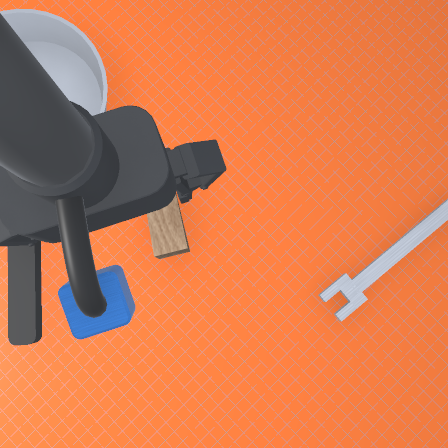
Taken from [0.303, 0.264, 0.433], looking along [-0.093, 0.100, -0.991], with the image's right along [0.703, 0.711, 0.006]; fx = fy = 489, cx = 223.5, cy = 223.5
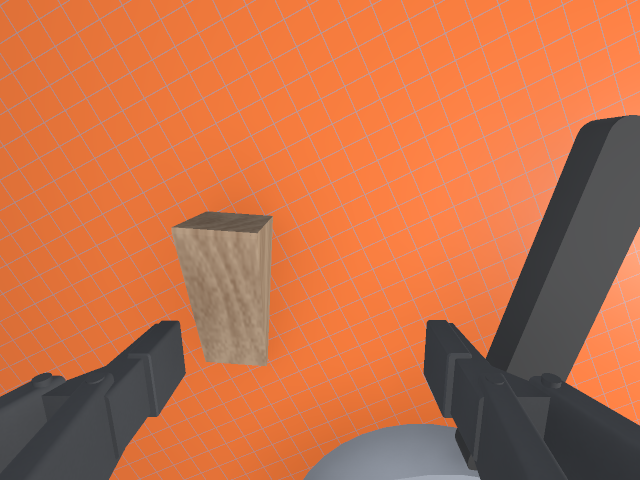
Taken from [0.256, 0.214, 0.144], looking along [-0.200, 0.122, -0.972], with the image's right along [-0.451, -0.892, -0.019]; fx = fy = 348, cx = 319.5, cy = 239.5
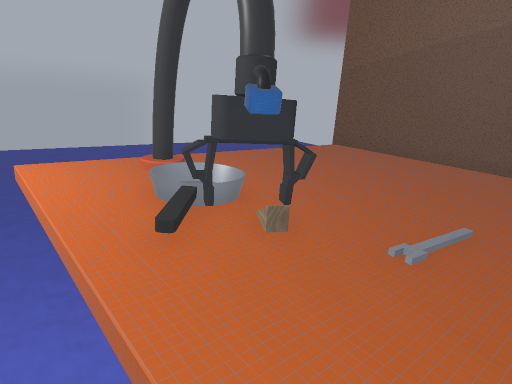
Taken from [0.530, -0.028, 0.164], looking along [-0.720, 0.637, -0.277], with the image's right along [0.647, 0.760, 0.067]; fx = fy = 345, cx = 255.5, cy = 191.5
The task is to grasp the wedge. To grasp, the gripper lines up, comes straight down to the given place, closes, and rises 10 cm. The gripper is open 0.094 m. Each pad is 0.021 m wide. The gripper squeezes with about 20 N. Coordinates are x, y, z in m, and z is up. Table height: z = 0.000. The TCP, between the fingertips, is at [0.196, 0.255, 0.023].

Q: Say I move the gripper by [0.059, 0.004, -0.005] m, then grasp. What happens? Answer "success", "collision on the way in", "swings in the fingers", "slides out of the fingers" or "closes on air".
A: success

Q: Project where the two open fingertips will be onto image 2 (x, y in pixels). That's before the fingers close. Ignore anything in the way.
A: [98, 217] and [349, 215]

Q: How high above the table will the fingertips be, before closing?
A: 0.017 m
